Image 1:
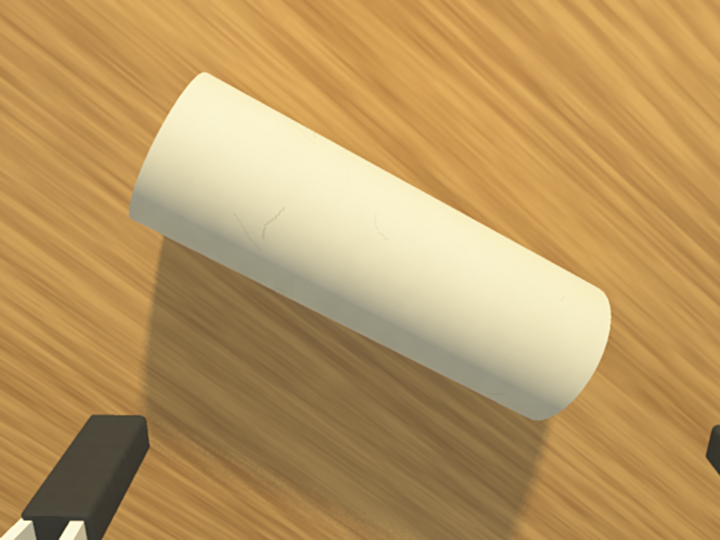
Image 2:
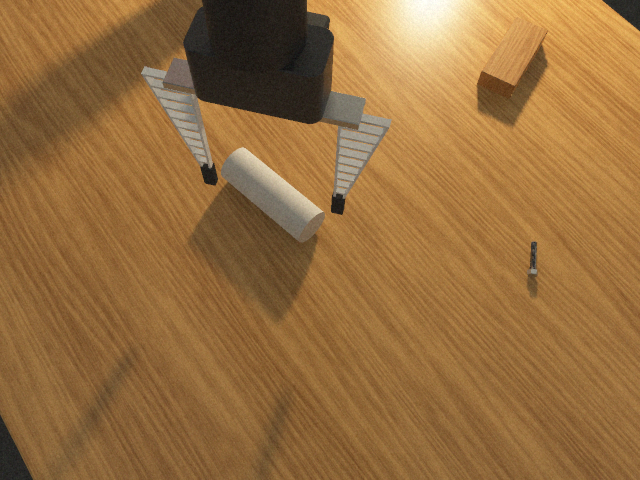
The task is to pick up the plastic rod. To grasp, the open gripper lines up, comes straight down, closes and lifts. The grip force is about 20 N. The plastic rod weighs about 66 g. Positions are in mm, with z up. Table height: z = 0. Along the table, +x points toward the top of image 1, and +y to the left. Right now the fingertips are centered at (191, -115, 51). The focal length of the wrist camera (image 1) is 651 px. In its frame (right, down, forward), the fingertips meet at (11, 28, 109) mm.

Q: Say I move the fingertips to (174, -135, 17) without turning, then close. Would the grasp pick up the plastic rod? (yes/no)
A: no

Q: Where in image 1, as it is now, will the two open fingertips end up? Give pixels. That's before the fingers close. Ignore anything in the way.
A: (294, 407) and (711, 414)

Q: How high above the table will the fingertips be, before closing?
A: 17 mm

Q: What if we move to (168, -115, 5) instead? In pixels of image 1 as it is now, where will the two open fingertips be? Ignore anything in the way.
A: (220, 399) and (598, 405)
